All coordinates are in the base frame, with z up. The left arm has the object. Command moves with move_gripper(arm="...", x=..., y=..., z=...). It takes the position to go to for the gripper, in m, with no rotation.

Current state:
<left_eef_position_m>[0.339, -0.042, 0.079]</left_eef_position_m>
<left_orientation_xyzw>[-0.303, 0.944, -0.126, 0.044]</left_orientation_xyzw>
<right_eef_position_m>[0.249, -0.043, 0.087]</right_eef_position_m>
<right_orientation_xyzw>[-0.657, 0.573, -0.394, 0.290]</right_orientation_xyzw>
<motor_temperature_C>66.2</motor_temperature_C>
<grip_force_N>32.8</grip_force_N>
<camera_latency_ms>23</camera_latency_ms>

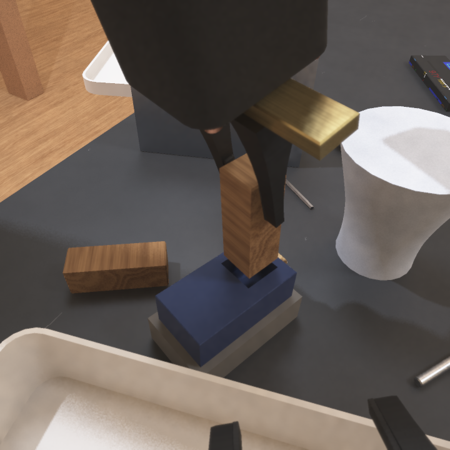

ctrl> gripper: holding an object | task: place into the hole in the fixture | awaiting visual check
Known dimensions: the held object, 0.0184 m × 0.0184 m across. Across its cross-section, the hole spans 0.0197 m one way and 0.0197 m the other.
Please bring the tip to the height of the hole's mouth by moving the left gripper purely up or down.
move_gripper(arm="left", x=0.339, y=-0.042, z=0.074)
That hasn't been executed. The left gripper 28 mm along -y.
move_gripper(arm="left", x=0.339, y=-0.070, z=0.079)
